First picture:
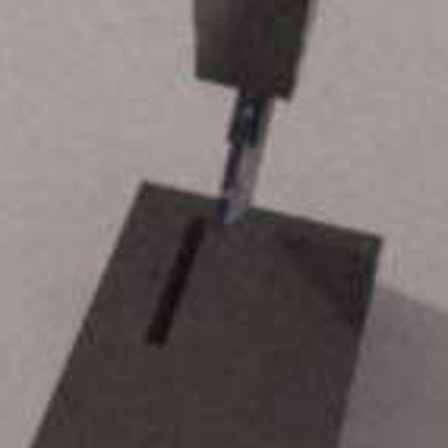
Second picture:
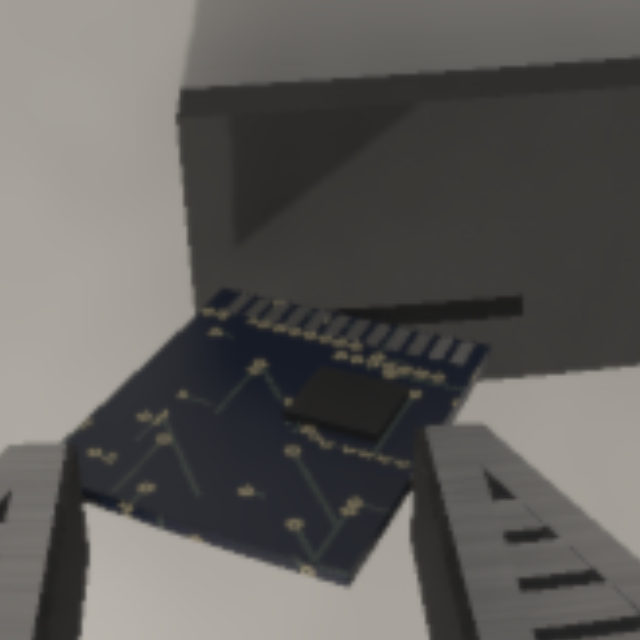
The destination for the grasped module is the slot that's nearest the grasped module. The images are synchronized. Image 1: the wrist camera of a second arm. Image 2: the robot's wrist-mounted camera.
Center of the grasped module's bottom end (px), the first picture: [231, 216]
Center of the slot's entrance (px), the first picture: [178, 277]
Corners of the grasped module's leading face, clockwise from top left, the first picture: [209, 229], [238, 202], [251, 205], [223, 233]
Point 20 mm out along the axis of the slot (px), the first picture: [198, 144]
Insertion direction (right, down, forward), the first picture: [-0.03, 0.86, 0.51]
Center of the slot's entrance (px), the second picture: [386, 316]
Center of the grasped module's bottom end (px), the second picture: [352, 322]
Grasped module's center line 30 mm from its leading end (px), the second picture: [191, 516]
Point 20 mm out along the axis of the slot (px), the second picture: [405, 439]
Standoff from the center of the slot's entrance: 8 mm
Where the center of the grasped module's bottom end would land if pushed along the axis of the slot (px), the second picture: [347, 277]
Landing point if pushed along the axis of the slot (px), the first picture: [222, 269]
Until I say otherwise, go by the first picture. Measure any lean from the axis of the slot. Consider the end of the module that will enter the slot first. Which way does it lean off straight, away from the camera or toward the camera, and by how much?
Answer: Toward the camera, 27°
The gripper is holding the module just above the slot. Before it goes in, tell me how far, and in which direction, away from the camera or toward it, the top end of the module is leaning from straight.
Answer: 27 degrees, away from the camera
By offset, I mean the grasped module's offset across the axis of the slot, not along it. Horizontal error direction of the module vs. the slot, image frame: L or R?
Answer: R
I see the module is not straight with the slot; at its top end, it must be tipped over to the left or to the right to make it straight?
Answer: It must be tipped to the left.
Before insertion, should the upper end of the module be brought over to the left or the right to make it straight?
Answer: left
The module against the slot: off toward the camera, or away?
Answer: away
